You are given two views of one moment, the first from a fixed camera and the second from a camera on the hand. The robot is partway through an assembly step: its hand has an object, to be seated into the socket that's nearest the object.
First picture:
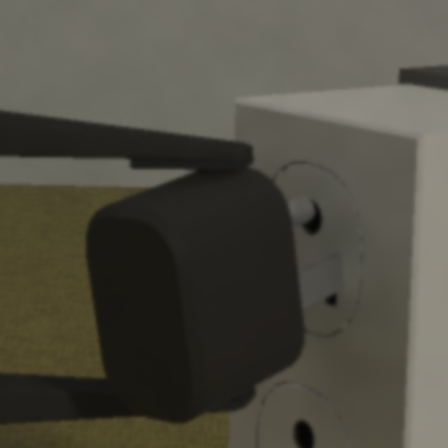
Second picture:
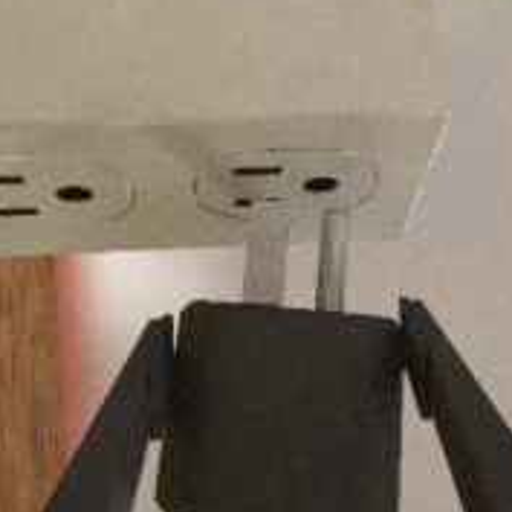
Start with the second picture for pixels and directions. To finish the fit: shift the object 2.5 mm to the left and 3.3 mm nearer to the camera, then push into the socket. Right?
No. Swing the object's back end 9° to the right and 13° nearer to the camera, pivoting on its tip. Turn it 3° clockwise, as seen from its back end. Then make that move, and slide it straight in.

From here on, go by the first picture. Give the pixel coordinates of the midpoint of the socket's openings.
[309, 249]

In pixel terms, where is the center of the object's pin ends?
[308, 239]

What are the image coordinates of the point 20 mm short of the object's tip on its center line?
[236, 272]

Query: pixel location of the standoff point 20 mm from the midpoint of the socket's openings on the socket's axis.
[220, 262]

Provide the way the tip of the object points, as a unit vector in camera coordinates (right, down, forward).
[0.66, -0.28, 0.70]

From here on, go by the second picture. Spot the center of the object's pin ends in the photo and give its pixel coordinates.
[302, 209]

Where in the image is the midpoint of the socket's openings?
[286, 186]

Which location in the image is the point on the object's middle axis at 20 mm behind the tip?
[291, 337]

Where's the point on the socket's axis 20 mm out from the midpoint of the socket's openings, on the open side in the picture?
[292, 308]

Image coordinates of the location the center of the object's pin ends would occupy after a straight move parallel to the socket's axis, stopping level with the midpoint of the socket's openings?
[301, 193]

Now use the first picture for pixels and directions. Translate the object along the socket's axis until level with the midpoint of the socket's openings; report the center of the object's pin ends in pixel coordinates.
[321, 237]

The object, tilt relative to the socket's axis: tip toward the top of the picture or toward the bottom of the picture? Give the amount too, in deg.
11° up

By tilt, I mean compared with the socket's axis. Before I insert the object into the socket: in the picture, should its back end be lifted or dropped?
Lifted

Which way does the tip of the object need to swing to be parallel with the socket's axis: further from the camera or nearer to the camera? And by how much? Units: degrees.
11° nearer

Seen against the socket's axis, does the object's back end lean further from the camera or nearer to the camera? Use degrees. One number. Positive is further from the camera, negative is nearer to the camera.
-11

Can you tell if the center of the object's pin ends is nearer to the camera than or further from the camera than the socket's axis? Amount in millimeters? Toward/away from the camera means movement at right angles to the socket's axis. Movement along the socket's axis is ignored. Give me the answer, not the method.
3.8 mm nearer
